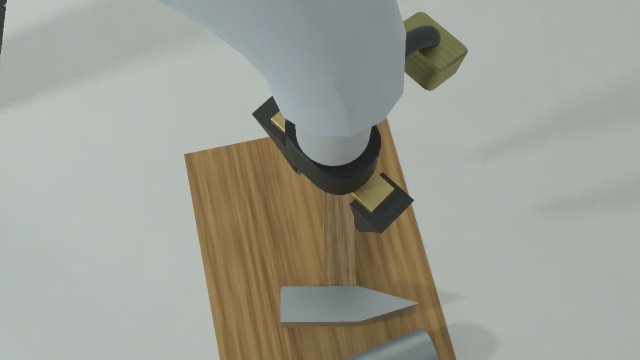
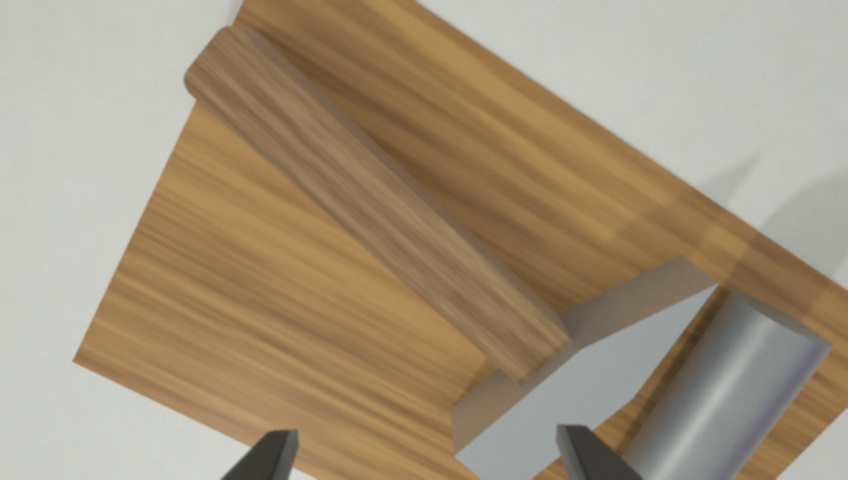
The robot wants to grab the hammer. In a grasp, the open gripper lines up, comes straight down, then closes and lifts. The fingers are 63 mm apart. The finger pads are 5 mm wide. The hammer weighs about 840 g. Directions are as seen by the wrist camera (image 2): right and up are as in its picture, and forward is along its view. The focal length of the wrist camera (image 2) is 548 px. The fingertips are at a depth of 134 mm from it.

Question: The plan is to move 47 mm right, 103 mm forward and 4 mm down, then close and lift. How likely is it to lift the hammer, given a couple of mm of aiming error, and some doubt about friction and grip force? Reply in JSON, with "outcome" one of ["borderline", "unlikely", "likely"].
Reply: {"outcome": "unlikely"}
